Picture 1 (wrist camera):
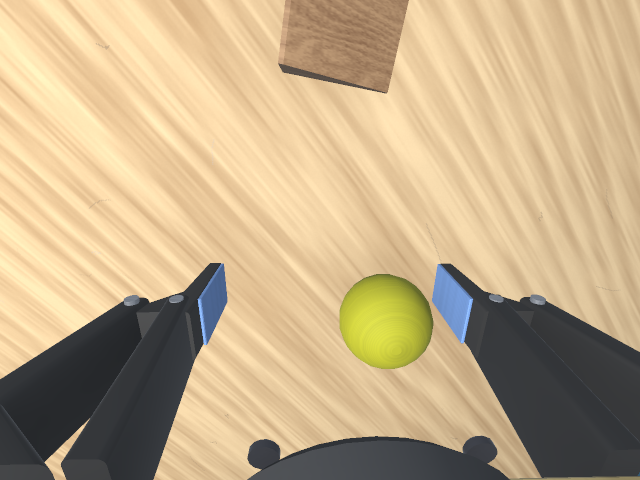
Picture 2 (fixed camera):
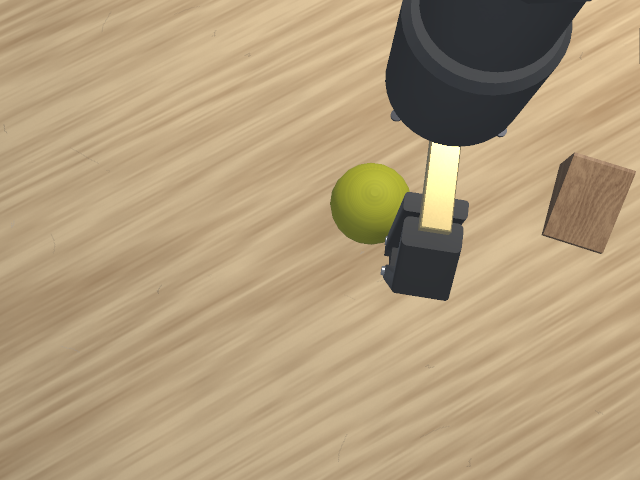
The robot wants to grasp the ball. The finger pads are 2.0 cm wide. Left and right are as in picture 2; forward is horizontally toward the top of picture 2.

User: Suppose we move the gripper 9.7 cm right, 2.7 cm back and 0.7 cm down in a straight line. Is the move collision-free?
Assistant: Yes
